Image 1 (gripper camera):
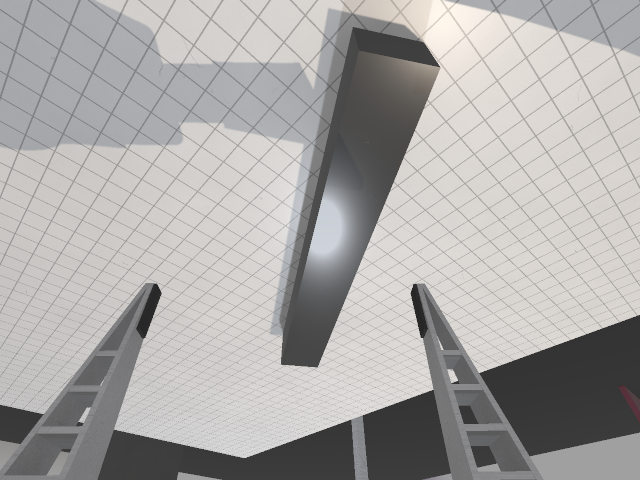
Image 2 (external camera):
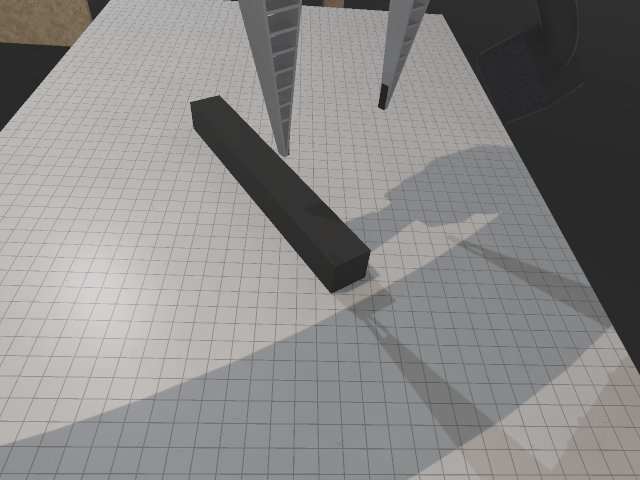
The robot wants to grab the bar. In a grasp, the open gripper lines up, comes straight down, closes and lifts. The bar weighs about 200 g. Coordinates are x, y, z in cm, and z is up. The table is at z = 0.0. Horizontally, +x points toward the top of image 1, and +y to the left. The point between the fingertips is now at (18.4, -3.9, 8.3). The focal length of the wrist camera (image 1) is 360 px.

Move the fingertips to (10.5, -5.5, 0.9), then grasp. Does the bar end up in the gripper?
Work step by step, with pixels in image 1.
Open fingertips: (253, 271) and (393, 271)
Their height above the table: 0.9 cm
Way in: clear.
The fingers overlap it by 2.0 cm from their tips.
Width at the pads: 3.1 cm
Once gripped, the pads press on it about 10° from head-on.
Weight: about 200 g
Center of mass: (329, 255), 2.3 cm horizontally from the middle of where it's gripped
The pads can hold that.
Answer: Yes

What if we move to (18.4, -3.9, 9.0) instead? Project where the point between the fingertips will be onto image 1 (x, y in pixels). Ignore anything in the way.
(285, 304)

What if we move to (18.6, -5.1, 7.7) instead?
(316, 273)
